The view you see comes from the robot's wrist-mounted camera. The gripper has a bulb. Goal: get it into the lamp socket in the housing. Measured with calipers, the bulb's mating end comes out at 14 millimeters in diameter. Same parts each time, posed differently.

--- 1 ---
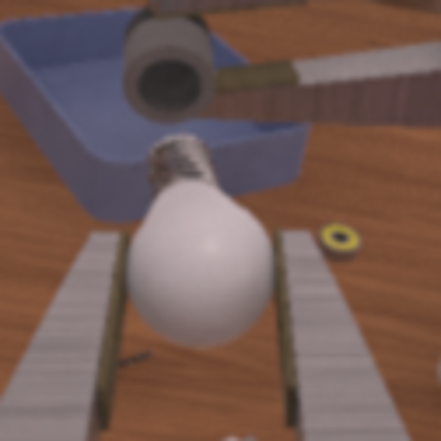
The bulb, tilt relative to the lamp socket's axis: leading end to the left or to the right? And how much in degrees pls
6° left
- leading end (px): [178, 156]

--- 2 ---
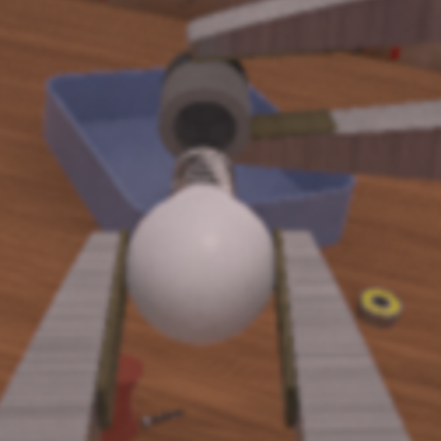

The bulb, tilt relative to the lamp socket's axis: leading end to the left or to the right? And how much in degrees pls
0°
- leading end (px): [203, 173]
